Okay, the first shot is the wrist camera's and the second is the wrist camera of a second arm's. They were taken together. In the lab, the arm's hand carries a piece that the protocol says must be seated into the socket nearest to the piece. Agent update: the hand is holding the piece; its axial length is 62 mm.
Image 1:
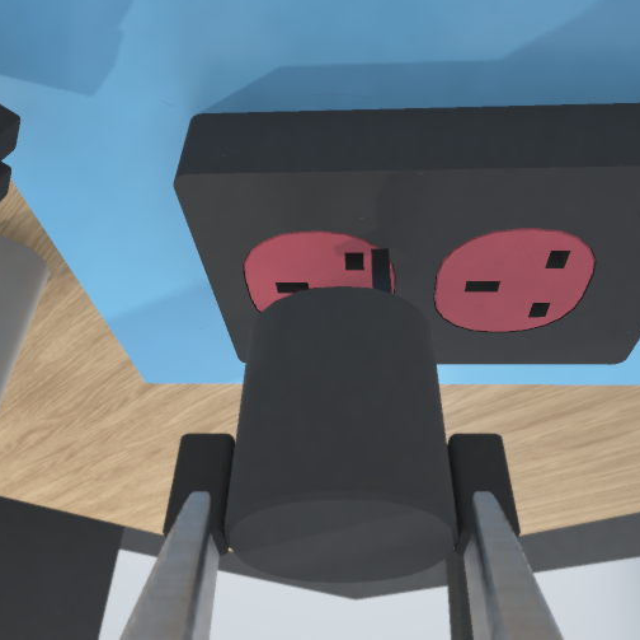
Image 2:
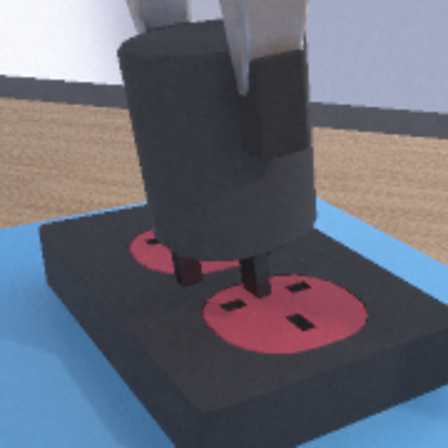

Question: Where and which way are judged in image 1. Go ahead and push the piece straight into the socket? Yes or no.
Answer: No. Swing the piece's rear end 7 deg away from the camera, pivoting on its tip. Move the piece 5 mm left and 11 mm away from the camera. Then guide it straight in.
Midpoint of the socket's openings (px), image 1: (320, 287)
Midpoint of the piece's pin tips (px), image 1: (341, 291)
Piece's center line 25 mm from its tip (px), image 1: (341, 374)
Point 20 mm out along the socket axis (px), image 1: (316, 352)
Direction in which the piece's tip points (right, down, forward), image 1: [0.00, -0.74, 0.68]
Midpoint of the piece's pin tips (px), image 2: (242, 281)
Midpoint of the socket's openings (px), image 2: (285, 310)
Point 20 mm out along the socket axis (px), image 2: (288, 243)
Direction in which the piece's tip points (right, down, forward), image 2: [0.09, 0.83, 0.55]
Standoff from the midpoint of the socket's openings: 8 mm
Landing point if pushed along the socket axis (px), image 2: (242, 309)
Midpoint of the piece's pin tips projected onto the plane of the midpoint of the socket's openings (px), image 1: (342, 264)
